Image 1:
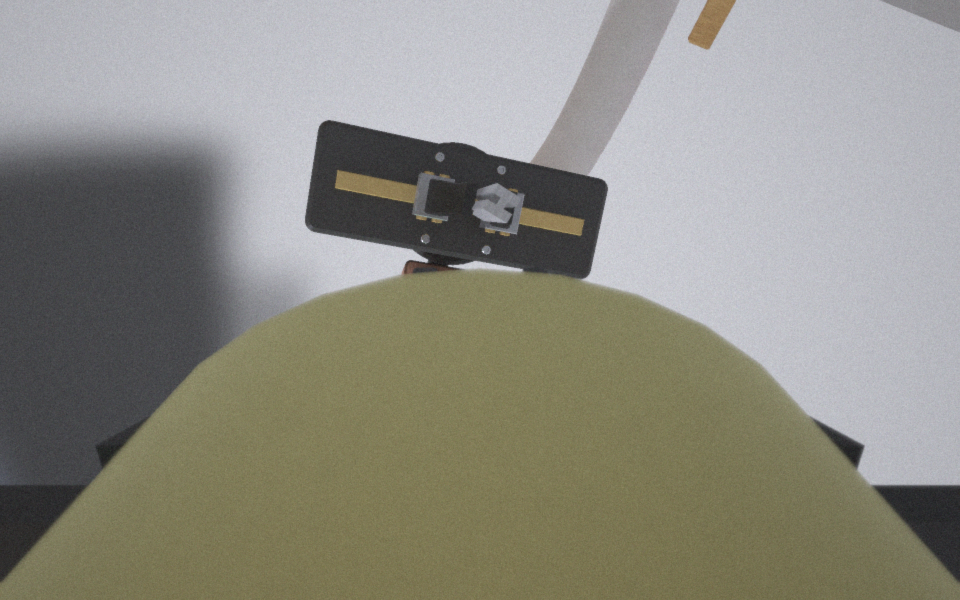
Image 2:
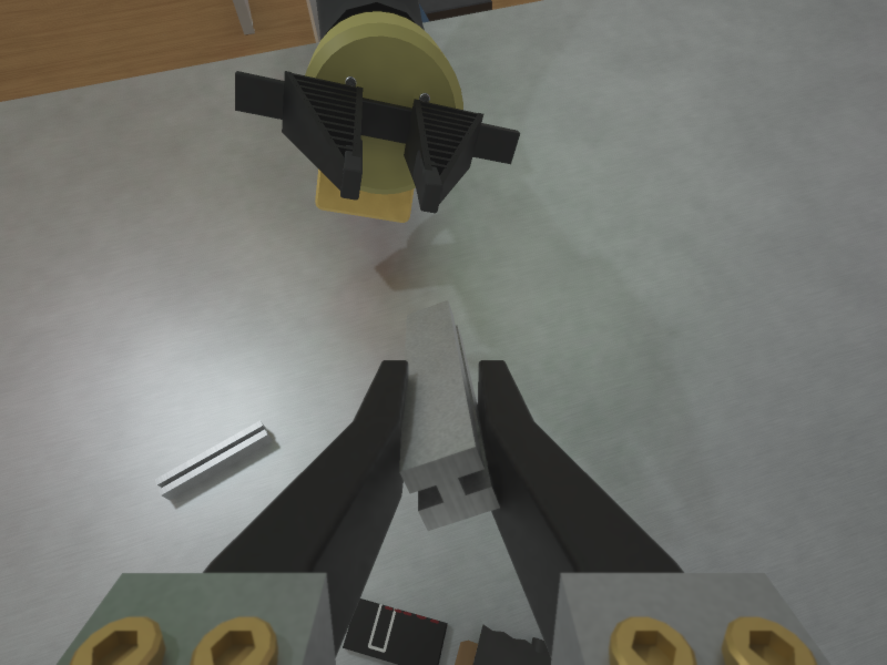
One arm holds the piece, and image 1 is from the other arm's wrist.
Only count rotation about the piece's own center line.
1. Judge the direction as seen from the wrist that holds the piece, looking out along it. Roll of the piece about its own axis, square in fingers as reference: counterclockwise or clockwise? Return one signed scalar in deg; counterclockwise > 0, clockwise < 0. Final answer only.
20
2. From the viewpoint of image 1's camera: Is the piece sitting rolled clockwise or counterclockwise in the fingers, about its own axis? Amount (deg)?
20° clockwise
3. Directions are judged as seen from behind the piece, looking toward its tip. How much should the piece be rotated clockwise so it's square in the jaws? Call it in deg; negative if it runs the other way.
20
